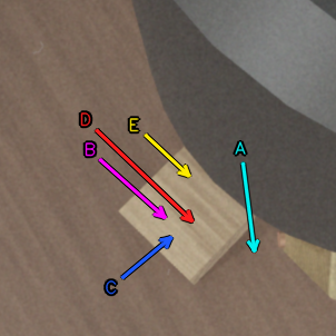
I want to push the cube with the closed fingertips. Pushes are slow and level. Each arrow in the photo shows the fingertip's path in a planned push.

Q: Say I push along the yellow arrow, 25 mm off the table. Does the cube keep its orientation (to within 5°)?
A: No
